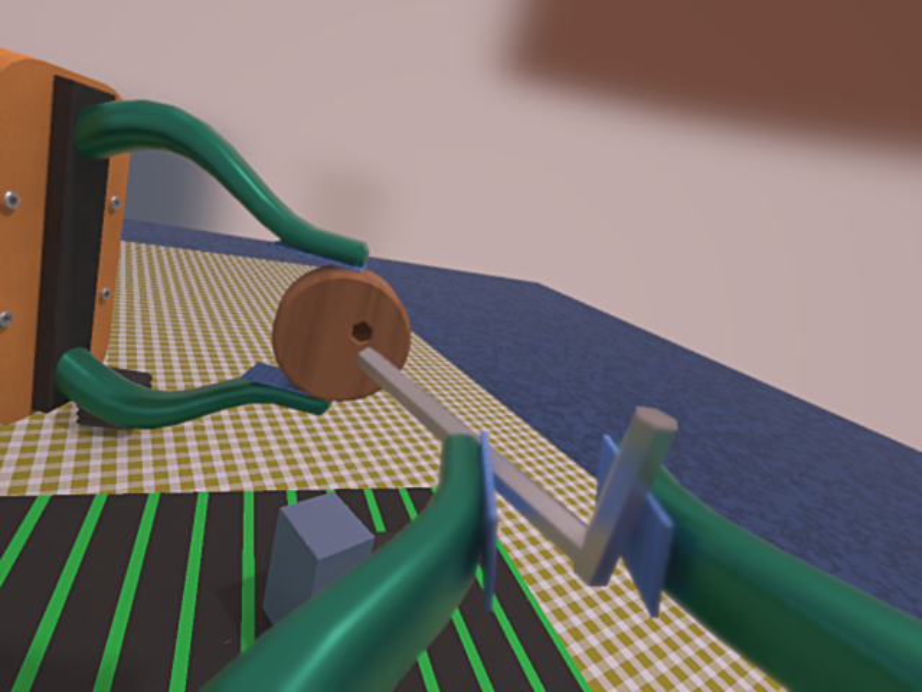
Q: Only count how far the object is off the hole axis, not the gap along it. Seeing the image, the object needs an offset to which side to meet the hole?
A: The right
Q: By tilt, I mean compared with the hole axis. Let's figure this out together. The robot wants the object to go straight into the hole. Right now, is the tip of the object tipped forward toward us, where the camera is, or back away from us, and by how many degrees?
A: Forward toward us, 15 degrees.
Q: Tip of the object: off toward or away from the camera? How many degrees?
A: Toward, 15°
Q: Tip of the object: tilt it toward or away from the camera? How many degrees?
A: Away, 15°
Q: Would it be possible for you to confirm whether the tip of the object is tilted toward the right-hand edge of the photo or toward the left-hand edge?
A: It is tilted toward the left-hand edge.
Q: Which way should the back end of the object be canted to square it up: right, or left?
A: It should be canted left.
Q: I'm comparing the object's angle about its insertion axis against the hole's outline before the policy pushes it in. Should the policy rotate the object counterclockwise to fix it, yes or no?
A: No.
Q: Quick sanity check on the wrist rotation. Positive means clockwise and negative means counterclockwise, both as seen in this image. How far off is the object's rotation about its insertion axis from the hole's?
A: -7°
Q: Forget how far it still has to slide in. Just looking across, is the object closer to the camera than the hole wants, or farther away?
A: closer
